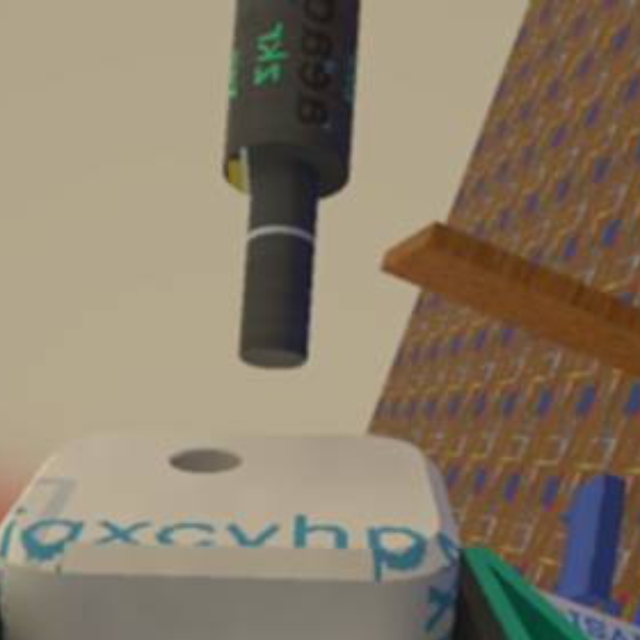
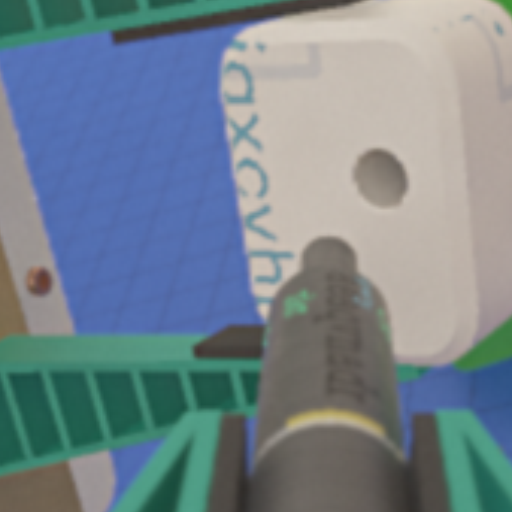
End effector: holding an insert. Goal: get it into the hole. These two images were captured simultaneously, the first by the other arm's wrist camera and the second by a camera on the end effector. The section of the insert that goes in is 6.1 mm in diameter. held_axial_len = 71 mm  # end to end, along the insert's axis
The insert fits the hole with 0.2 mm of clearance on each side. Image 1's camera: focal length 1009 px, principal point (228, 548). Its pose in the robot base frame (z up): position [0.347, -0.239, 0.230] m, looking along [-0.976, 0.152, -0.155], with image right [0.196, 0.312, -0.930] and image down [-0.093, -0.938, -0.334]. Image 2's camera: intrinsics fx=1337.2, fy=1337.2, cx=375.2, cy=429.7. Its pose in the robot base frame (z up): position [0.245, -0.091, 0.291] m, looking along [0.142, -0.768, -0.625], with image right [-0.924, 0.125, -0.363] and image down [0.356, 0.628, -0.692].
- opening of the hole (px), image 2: (379, 179)
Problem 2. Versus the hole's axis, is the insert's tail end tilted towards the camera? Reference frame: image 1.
no
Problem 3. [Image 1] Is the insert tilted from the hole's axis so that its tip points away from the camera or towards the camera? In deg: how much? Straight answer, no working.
towards, 32°
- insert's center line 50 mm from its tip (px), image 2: (329, 496)
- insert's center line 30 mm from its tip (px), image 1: (295, 39)
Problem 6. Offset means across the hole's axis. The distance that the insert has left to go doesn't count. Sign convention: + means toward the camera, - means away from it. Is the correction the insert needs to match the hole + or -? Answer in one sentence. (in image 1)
The correction is -.
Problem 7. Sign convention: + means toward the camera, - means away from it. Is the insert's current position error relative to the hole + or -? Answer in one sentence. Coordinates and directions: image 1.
The error is +.
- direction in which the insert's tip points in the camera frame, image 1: [-0.07, 0.99, -0.11]
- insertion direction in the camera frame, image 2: [0.50, -0.40, 0.77]
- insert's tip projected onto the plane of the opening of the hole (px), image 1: (272, 465)
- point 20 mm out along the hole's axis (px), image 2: (275, 234)
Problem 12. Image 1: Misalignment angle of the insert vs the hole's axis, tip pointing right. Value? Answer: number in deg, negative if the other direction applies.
-5
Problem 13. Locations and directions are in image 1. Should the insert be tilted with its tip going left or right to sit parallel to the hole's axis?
right
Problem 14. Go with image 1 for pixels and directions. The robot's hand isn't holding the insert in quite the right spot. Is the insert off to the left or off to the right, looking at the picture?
It's off to the right.
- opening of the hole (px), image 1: (206, 459)
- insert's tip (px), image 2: (328, 263)
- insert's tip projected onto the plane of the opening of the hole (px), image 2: (376, 235)
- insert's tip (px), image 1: (272, 359)
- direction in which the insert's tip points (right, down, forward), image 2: [-0.03, -0.44, 0.90]
